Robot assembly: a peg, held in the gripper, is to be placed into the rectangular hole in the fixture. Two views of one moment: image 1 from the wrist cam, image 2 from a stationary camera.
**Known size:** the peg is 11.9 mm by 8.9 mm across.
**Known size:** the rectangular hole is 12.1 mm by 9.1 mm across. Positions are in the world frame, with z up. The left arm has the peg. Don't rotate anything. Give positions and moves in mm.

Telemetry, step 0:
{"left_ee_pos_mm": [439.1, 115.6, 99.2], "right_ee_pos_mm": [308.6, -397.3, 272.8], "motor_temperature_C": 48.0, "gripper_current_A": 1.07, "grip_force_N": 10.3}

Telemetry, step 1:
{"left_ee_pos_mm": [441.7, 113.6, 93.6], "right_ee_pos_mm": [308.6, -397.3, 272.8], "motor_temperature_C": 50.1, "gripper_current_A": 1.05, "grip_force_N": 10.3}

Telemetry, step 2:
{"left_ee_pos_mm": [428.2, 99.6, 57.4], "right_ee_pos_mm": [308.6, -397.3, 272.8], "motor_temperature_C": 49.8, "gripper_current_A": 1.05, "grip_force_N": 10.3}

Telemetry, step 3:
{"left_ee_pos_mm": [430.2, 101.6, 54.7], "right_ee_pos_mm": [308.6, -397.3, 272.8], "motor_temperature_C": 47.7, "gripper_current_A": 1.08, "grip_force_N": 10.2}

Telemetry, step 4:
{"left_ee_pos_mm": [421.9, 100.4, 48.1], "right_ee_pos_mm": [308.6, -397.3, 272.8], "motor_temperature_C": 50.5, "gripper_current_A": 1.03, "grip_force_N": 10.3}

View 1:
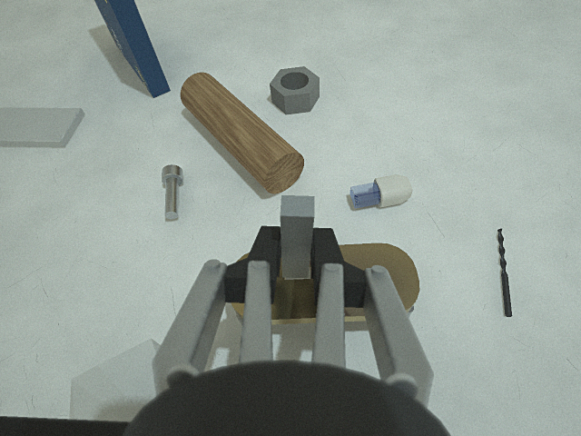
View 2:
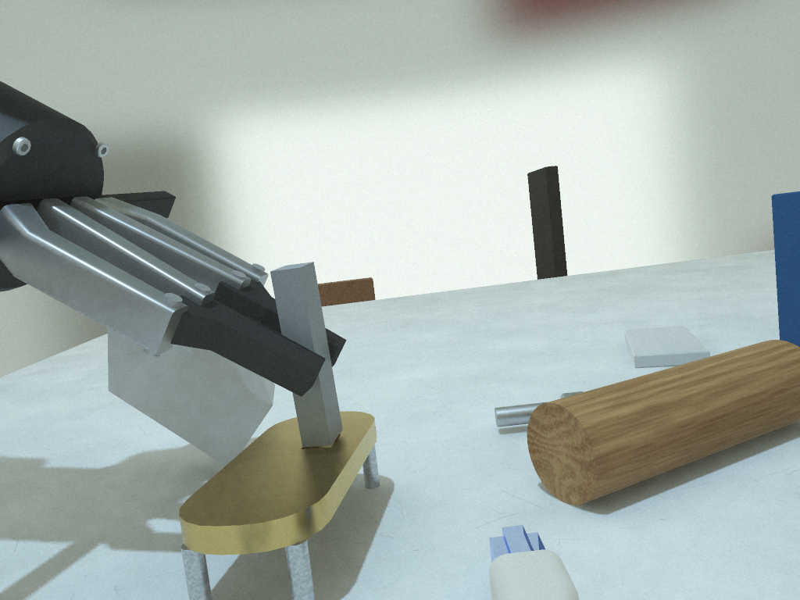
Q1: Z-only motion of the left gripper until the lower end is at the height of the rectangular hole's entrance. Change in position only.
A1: [0.0, 0.0, -0.7]

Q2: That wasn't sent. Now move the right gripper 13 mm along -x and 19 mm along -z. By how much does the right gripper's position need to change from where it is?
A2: [-13.0, 0.0, -19.0]
